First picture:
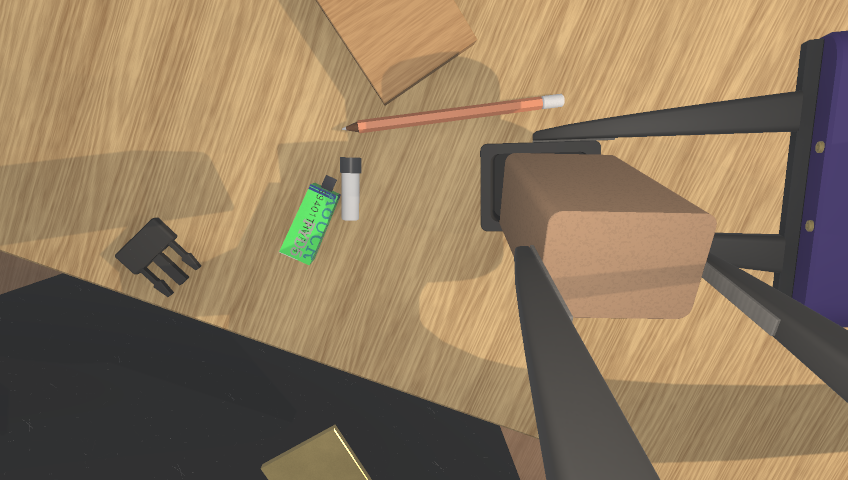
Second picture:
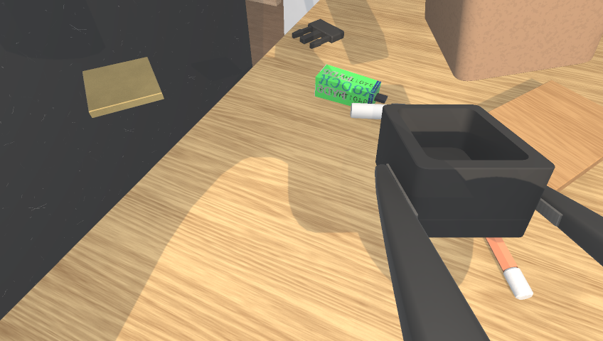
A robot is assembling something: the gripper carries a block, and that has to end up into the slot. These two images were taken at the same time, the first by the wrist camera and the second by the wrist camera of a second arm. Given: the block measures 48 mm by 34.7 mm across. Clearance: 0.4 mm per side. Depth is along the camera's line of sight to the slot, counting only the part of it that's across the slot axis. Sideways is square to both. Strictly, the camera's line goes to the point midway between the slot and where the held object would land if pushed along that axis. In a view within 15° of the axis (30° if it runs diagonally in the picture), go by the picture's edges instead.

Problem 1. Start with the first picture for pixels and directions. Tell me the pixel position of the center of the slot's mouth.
[538, 188]
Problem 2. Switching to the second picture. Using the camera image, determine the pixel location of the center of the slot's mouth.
[454, 130]
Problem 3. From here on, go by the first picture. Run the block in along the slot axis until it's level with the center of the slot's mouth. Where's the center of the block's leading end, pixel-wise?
[555, 186]
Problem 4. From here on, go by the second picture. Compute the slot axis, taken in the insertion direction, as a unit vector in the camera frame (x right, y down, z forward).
[0.00, 0.85, 0.52]
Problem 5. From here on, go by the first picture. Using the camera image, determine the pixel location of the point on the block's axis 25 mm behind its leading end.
[575, 213]
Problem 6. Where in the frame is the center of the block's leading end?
[557, 193]
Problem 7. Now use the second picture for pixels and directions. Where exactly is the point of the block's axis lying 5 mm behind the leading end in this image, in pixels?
[497, 18]
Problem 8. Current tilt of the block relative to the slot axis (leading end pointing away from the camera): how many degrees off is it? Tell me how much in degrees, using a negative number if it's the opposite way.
19
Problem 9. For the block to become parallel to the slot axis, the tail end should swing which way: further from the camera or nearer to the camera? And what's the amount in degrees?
19° further
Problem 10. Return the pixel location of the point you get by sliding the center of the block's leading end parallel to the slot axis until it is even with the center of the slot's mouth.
[464, 139]
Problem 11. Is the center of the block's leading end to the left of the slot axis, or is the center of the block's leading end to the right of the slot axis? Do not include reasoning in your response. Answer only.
Right
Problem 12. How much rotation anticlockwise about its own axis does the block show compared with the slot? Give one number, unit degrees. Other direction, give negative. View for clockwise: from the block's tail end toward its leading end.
-4
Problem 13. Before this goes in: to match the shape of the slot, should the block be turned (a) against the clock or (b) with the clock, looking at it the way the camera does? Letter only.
a
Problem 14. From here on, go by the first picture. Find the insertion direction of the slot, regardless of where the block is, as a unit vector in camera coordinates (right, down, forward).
[0.24, -0.19, 0.95]
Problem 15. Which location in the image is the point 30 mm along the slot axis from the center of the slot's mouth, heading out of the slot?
[537, 193]
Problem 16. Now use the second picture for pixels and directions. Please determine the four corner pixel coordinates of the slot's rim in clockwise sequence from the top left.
[395, 108], [471, 108], [534, 160], [429, 160]
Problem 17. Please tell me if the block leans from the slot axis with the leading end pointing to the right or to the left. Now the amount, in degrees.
5° right
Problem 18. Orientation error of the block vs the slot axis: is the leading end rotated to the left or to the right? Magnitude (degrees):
5° right
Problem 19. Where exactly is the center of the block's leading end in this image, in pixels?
[494, 33]
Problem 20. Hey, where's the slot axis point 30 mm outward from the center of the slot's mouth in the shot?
[474, 52]
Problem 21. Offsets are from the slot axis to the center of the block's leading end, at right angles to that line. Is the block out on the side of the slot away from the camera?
No
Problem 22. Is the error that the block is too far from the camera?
No
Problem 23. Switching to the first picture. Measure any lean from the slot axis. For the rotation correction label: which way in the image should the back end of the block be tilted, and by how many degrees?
Left, 14°
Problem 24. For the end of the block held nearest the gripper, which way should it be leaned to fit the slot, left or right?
left
